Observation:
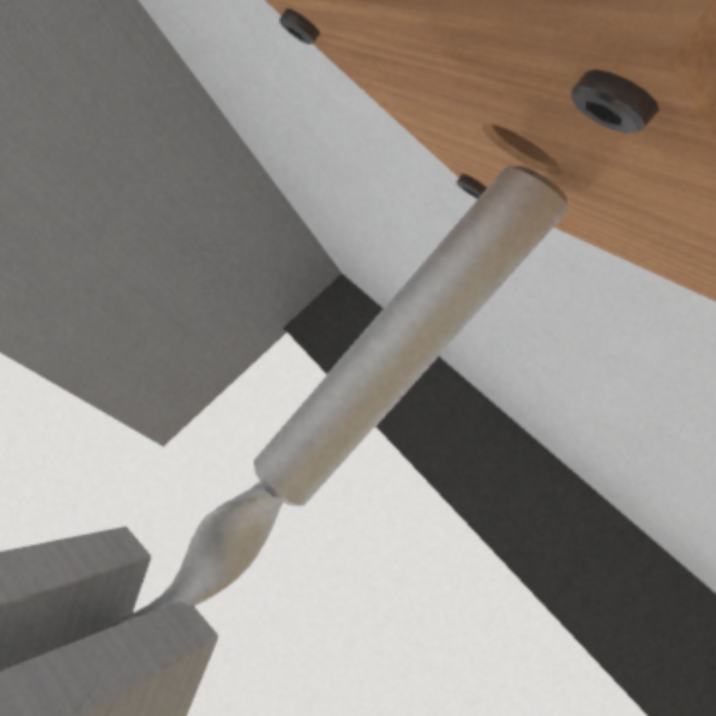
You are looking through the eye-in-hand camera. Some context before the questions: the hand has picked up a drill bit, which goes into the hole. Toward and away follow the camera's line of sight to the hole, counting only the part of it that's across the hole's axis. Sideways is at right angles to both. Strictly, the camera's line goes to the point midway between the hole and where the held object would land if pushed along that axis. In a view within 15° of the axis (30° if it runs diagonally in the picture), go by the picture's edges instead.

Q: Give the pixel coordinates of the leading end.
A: (540, 184)

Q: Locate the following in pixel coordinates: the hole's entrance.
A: (520, 149)

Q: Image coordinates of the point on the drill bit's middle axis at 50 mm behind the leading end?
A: (227, 541)

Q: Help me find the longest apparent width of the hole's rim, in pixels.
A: 79 px

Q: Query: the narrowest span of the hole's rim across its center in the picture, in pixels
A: 19 px

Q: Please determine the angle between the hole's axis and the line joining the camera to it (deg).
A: 77°

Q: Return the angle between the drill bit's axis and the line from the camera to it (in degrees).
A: 75°

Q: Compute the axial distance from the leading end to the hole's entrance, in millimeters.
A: 2 mm

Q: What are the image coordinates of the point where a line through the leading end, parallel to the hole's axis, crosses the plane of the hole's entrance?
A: (553, 168)

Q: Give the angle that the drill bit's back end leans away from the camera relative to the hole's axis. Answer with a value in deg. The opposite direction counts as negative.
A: -3

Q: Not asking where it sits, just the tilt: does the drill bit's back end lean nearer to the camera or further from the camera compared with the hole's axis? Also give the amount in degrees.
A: nearer, 3°

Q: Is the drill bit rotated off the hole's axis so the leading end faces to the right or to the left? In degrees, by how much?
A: right, 2°

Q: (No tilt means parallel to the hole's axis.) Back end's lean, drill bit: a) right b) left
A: b

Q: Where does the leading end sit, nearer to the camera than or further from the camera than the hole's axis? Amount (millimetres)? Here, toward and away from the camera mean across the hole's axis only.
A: 0 mm

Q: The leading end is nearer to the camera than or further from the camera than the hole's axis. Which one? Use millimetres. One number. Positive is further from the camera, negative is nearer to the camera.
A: 0
